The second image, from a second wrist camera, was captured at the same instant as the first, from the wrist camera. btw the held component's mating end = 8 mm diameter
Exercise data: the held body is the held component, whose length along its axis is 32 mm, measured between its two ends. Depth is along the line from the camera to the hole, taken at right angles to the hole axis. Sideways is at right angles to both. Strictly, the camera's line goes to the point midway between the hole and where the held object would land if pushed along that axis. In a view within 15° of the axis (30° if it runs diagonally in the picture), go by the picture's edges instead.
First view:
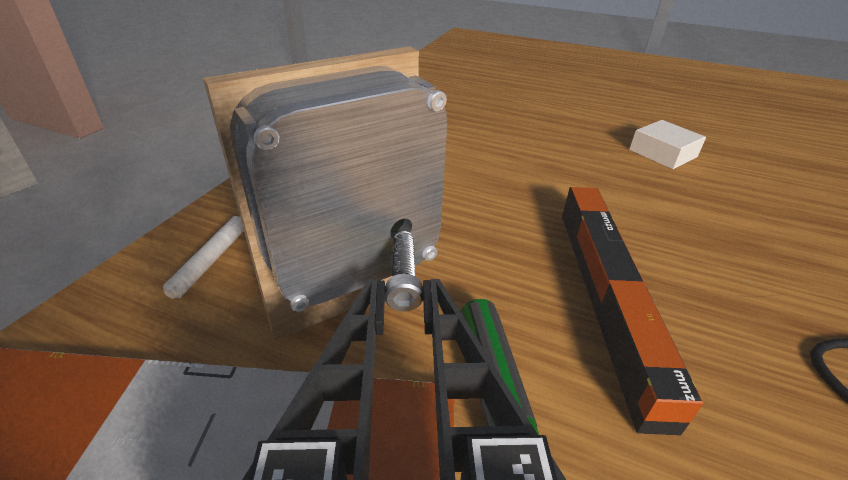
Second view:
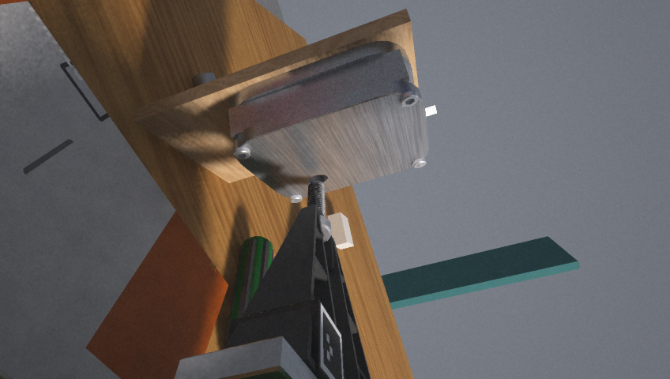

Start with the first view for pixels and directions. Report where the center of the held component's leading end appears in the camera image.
[403, 238]
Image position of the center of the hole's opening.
[401, 229]
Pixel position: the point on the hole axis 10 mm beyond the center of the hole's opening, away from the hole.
[415, 243]
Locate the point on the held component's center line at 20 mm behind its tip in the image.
[404, 274]
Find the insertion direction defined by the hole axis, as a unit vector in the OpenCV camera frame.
[-0.53, -0.54, 0.66]
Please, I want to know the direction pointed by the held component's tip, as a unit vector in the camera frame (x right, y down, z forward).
[-0.04, -0.61, 0.79]
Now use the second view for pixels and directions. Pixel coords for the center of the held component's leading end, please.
[316, 187]
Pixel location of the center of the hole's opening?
[317, 179]
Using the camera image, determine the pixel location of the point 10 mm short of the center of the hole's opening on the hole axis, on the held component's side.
[321, 198]
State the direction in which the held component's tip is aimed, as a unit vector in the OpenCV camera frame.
[-0.04, -0.61, 0.79]
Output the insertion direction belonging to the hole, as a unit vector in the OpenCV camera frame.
[-0.18, -0.90, 0.39]
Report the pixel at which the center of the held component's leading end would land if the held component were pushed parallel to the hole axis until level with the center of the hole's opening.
[314, 178]
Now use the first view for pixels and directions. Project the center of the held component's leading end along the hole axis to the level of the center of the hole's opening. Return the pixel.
[398, 232]
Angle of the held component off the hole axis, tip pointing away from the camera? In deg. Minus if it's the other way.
18.0
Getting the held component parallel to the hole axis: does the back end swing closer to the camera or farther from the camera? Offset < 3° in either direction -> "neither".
farther
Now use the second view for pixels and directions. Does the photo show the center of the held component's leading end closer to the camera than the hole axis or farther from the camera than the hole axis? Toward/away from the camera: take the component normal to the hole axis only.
closer
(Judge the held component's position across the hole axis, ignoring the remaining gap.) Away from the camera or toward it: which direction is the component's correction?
Away from the camera.
